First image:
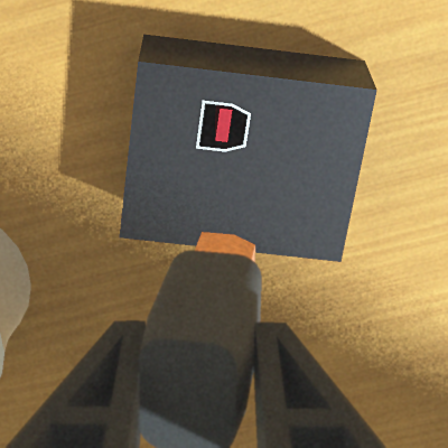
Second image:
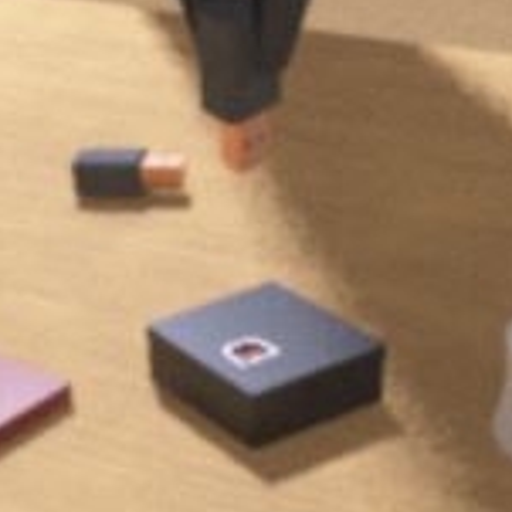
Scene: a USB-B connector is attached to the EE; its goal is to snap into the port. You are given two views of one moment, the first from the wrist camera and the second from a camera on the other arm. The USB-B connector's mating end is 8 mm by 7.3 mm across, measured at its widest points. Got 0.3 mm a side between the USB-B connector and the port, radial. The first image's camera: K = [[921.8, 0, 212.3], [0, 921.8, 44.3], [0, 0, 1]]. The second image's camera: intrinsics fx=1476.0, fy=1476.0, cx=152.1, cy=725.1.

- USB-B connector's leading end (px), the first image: (228, 260)
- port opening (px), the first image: (223, 127)
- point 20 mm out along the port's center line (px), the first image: (225, 183)
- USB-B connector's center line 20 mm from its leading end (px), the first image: (205, 337)
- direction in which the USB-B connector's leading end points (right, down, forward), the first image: [0.15, -0.21, 0.97]
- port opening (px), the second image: (248, 350)
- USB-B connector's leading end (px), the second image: (243, 160)
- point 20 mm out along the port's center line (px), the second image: (246, 263)
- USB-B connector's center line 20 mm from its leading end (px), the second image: (239, 65)
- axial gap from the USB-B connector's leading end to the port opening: 41.4 mm
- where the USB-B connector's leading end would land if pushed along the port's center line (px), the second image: (248, 350)
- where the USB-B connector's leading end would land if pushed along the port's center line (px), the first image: (224, 127)

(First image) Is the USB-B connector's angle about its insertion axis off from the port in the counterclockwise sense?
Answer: Yes.

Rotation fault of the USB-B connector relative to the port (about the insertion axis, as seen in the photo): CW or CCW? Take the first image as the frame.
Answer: CCW

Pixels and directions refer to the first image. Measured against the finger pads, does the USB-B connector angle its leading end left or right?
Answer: right

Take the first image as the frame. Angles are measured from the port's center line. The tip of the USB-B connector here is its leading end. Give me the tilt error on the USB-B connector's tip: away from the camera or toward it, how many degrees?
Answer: Away from the camera, 9°

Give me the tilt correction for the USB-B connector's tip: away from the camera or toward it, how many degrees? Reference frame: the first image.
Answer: Toward the camera, 9°

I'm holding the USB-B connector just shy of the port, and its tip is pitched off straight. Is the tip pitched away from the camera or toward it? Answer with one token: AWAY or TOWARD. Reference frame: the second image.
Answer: AWAY
